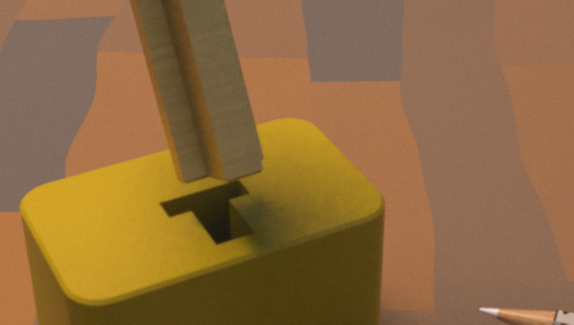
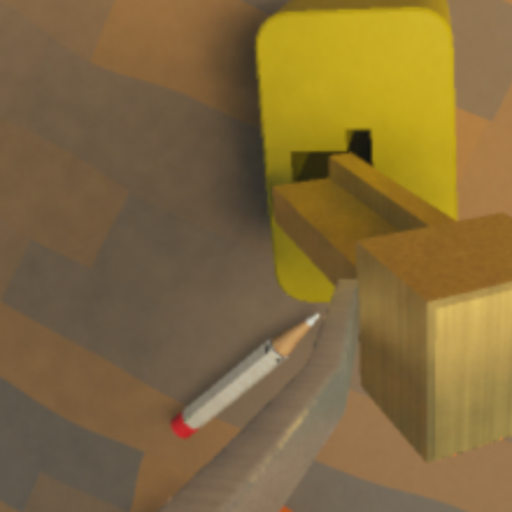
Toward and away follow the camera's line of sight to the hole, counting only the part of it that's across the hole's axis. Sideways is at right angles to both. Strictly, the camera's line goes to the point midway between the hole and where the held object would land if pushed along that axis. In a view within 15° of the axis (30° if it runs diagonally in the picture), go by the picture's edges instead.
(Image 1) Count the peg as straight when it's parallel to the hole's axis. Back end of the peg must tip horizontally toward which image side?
Right
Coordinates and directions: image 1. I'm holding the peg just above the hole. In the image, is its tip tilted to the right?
Yes
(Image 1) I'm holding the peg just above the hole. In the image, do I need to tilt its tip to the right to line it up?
No
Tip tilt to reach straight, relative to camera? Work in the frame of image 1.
25° away from the camera.
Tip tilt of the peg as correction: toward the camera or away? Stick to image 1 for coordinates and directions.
As correction, the tip should be tilted 25° away from the camera.
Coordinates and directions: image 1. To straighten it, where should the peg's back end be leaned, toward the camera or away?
It should be leaned toward the camera.
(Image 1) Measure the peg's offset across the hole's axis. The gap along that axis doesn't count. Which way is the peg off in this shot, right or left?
It's off to the right.
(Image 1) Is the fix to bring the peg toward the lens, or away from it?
Away from the lens, 2.5 mm.
